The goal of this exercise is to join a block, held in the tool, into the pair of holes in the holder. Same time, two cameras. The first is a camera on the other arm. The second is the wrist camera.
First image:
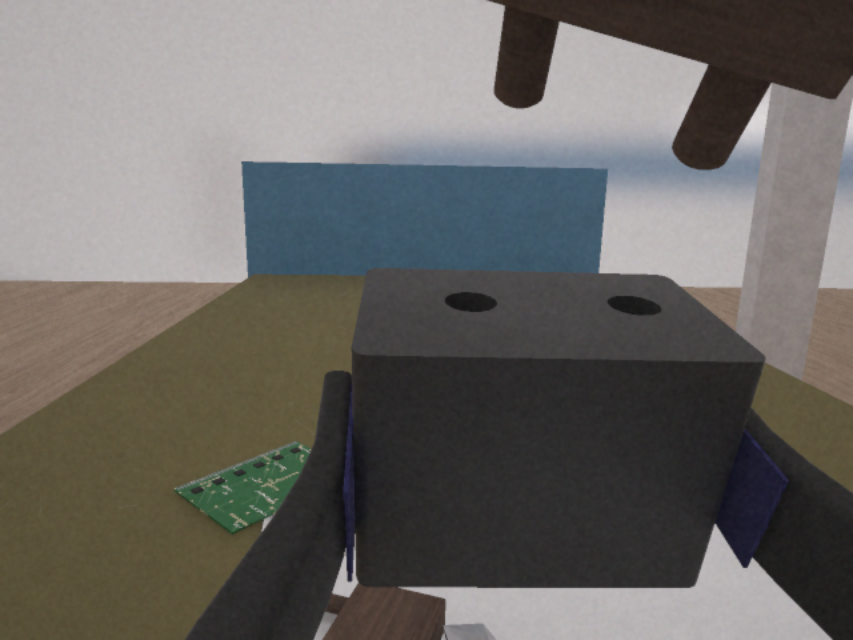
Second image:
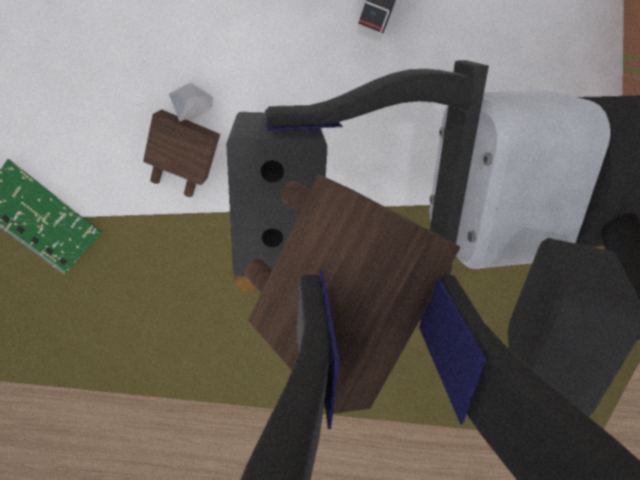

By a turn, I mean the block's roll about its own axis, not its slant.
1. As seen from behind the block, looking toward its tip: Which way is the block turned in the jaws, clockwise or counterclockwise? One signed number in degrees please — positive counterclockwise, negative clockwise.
-29

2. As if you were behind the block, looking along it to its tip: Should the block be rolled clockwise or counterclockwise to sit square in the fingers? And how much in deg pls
counterclockwise, 29°

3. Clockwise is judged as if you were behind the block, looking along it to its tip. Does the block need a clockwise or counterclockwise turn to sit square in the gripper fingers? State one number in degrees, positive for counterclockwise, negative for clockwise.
29
